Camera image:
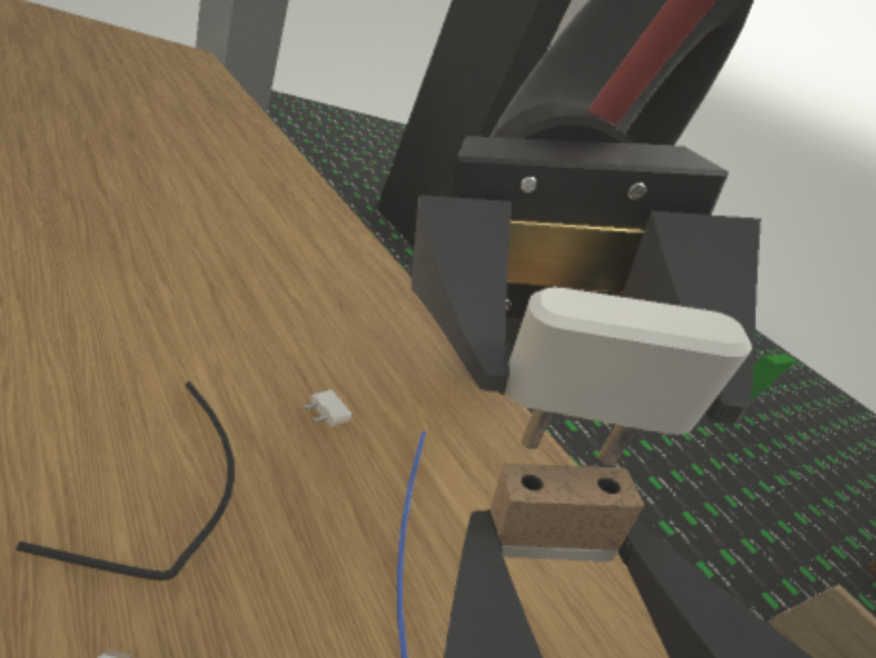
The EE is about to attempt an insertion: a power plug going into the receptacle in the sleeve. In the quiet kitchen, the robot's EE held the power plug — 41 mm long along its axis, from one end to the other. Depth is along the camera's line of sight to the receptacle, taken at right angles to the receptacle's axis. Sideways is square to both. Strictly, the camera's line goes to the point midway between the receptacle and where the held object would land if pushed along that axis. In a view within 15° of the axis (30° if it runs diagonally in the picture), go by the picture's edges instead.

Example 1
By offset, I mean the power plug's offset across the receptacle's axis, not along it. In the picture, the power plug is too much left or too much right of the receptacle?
Too much left
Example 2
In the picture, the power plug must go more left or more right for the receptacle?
More right
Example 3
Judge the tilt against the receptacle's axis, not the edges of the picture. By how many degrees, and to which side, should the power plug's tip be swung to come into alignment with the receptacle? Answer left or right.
5 degrees, right
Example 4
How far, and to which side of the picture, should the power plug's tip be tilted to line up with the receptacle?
5° to the right
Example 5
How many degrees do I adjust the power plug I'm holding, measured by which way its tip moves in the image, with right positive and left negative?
5°
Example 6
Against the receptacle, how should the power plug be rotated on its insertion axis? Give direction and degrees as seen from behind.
Anticlockwise 10°
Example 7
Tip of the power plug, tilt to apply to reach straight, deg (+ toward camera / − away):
3°
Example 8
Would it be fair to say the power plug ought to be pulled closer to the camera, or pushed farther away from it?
pulled
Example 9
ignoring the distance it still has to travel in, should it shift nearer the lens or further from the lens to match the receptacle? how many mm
nearer the lens, 5.0 mm
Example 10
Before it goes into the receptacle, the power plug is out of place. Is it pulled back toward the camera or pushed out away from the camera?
Pushed out
